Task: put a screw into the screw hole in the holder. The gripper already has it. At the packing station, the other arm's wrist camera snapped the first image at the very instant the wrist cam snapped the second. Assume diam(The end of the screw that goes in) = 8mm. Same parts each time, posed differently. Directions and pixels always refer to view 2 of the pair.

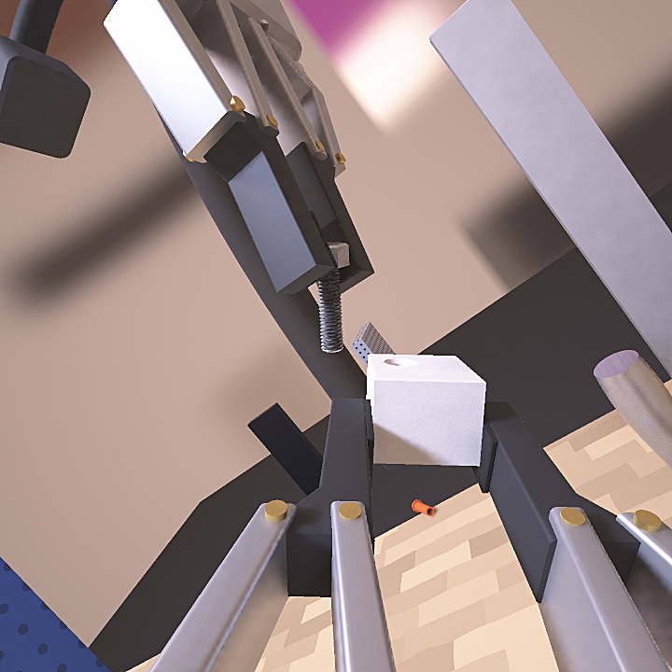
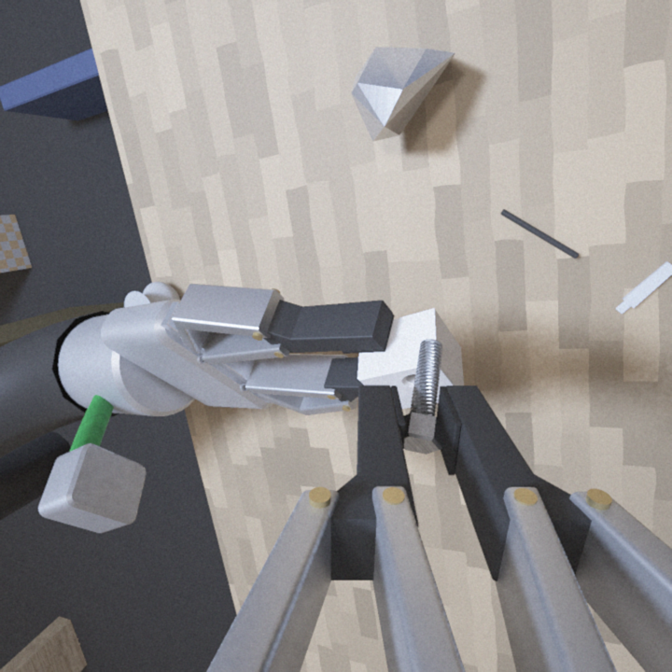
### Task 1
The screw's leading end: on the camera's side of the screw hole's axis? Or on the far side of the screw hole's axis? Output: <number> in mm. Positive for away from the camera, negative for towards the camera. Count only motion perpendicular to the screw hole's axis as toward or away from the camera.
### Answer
-26.5
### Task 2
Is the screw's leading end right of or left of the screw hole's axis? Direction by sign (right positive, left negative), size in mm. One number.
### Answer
5.9
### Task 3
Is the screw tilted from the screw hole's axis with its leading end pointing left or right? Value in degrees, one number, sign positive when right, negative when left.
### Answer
8
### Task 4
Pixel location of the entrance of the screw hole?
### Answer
(416, 381)
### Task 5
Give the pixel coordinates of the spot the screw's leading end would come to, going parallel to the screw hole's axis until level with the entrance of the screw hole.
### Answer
(431, 343)
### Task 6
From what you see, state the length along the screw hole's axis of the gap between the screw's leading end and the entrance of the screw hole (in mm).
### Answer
0.7 mm

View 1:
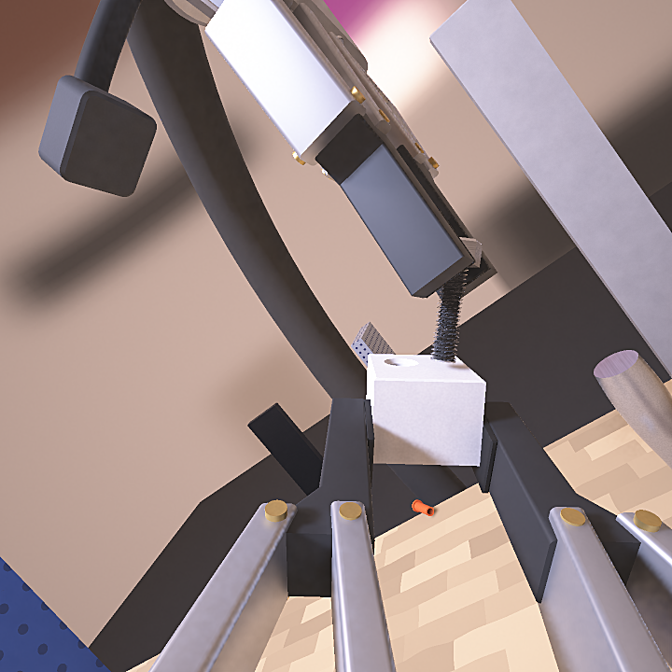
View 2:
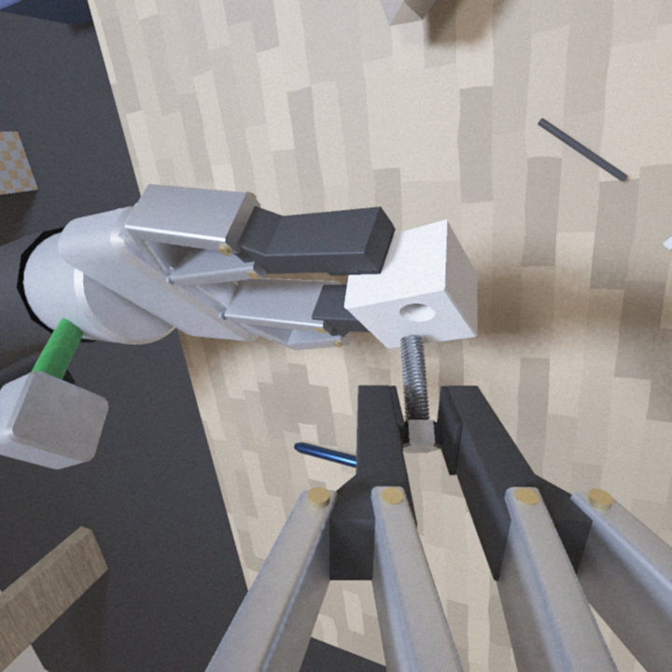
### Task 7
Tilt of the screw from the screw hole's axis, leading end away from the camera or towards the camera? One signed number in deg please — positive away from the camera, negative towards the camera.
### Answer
-2
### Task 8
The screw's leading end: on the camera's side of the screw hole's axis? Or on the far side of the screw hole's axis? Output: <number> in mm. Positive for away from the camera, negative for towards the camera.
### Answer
13.6
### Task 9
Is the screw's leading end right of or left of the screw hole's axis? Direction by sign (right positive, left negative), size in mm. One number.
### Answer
-1.1
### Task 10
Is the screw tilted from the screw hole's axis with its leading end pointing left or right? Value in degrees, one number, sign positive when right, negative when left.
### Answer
-7
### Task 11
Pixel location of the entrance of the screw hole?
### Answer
(417, 312)
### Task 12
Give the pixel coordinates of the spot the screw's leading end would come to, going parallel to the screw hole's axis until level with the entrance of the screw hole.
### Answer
(412, 332)
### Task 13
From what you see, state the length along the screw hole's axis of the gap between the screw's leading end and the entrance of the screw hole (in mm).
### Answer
2.2 mm

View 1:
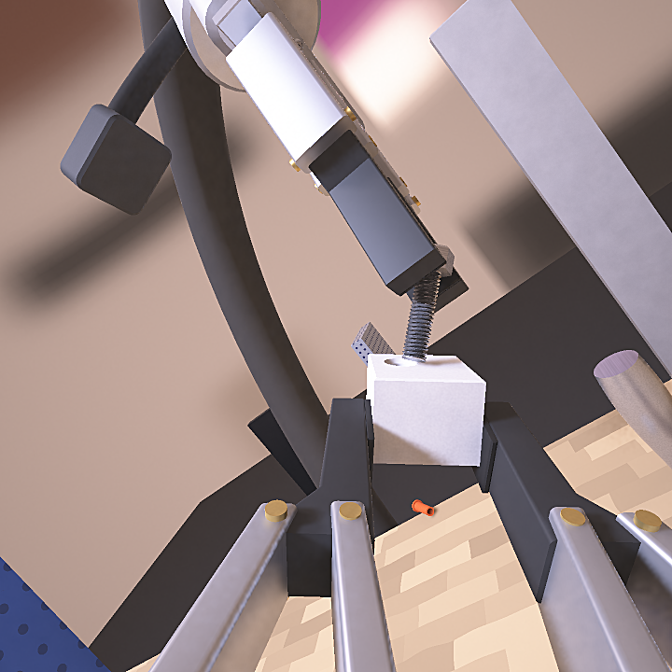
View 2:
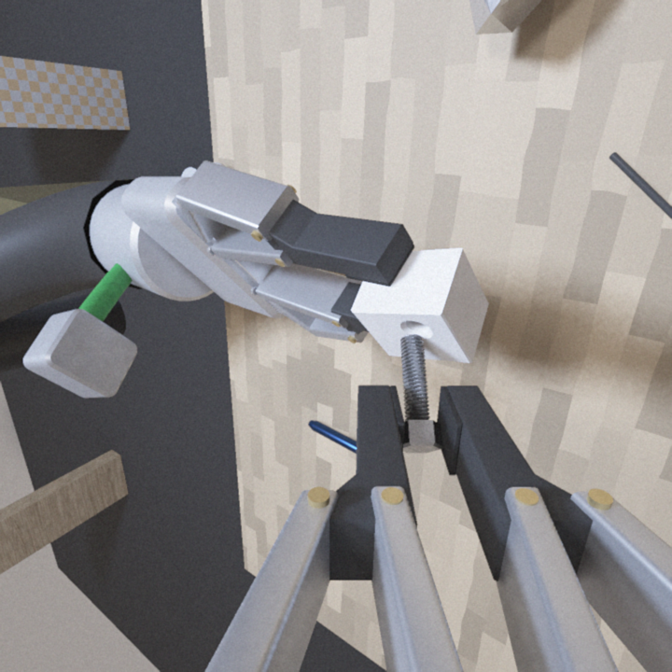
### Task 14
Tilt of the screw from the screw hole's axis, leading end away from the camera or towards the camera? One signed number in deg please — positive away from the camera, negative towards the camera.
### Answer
1
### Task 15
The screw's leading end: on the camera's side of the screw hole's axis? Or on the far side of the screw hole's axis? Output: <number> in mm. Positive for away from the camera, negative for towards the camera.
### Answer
4.4
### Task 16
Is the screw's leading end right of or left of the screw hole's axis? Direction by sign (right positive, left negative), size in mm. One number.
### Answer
-0.5
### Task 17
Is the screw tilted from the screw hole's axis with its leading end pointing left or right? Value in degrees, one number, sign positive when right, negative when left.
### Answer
-21
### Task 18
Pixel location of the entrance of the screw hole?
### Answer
(416, 329)
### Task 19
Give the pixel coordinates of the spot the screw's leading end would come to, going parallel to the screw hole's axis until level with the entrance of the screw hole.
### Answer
(413, 335)
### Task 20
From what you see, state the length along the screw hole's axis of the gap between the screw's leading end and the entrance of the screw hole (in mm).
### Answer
1.4 mm
